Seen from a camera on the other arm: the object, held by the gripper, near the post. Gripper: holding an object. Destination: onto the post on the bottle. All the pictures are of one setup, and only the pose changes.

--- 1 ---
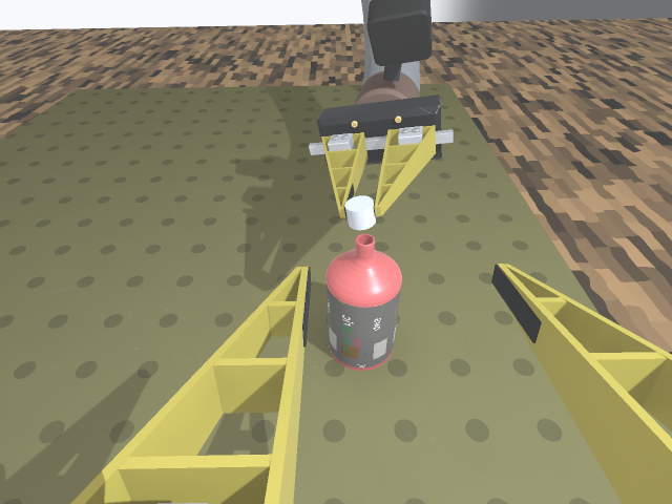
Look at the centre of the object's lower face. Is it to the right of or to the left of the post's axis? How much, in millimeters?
Left, 2.2 mm
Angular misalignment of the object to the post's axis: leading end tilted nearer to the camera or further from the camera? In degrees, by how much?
Nearer, 1°

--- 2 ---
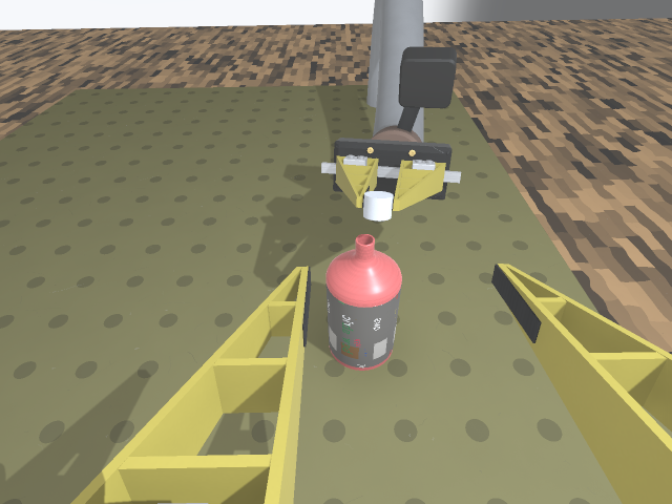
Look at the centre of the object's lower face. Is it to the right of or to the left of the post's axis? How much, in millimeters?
Right, 6.8 mm
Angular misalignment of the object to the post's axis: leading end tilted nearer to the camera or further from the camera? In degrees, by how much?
Nearer, 18°

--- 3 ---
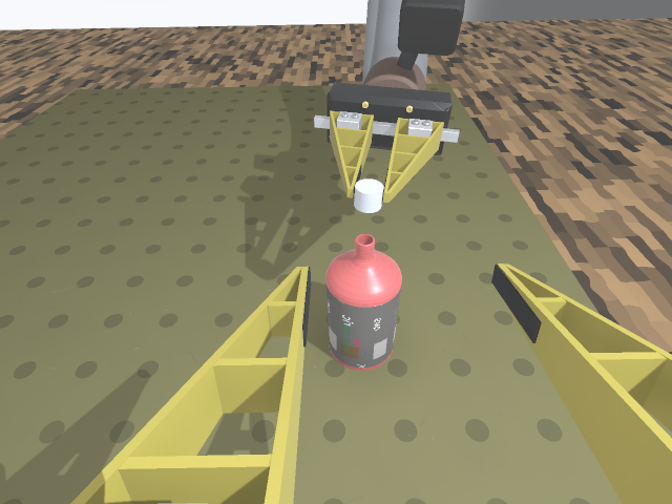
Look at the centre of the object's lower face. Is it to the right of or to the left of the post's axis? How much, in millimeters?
Right, 0.6 mm
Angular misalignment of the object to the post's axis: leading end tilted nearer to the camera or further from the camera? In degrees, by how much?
Further, 1°

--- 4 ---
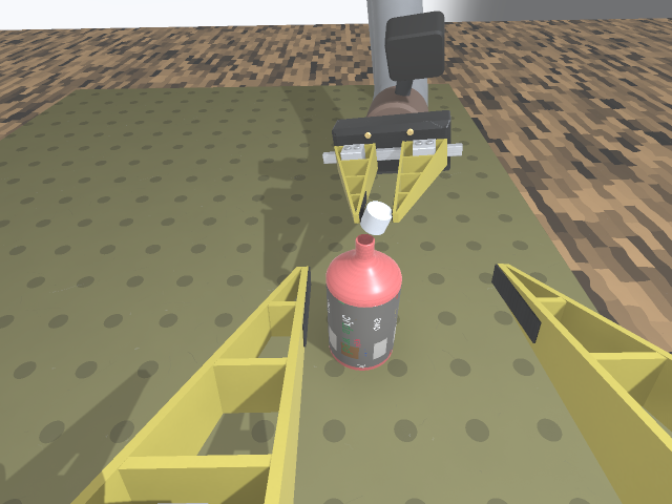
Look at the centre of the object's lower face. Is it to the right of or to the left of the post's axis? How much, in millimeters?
Right, 4.4 mm
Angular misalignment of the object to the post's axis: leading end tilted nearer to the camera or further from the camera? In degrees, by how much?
Further, 6°

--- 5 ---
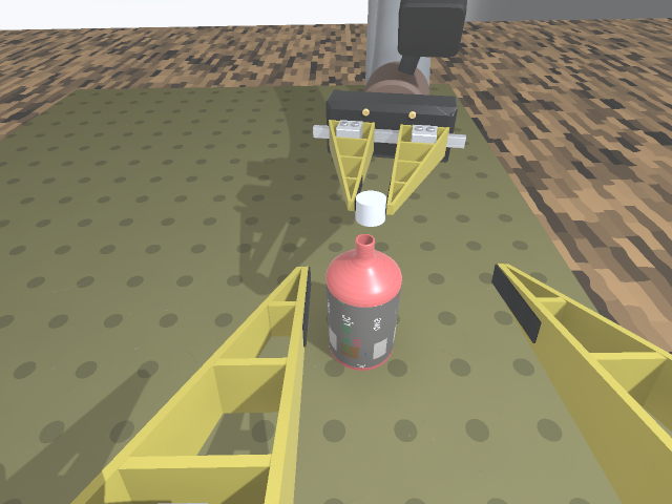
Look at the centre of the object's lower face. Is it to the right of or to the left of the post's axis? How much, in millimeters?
Right, 2.6 mm
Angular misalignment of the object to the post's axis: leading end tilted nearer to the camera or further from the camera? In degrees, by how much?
Nearer, 3°

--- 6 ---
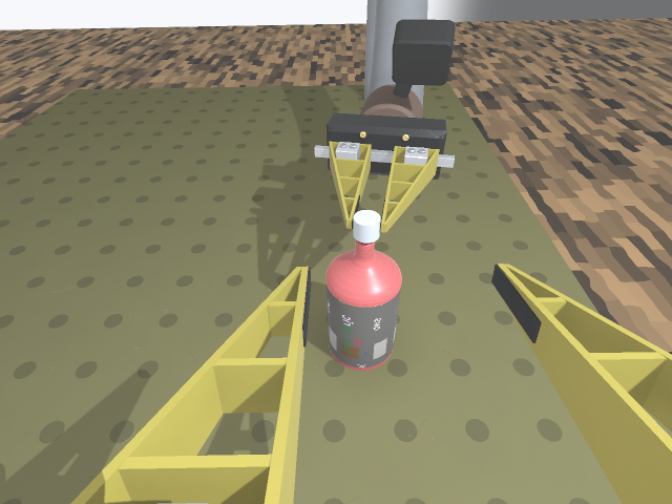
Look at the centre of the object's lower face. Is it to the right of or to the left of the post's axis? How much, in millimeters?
Right, 0.6 mm
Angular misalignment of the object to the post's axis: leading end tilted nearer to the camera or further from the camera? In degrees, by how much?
0°

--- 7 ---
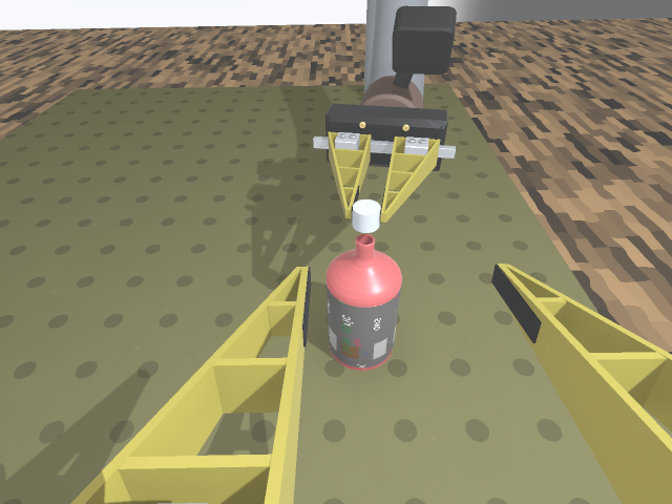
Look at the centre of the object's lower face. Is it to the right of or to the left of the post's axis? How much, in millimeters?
0.0 mm
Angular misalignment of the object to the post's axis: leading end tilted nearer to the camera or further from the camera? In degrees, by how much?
0°

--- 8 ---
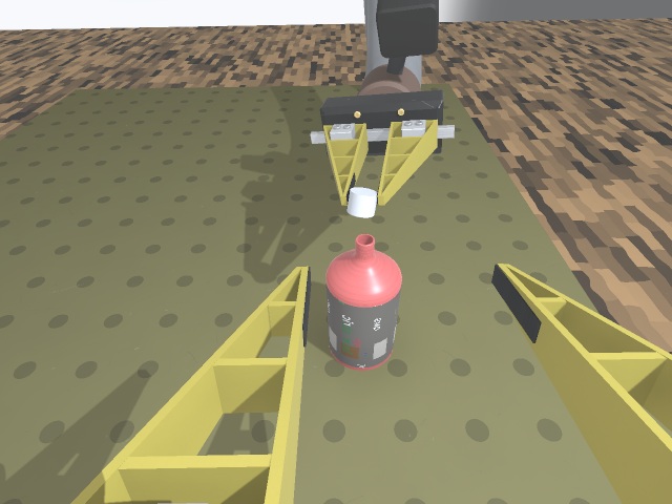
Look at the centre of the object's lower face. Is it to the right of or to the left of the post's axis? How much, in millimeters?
Left, 3.6 mm
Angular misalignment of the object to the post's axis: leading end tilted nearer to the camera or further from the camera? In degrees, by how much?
Nearer, 16°
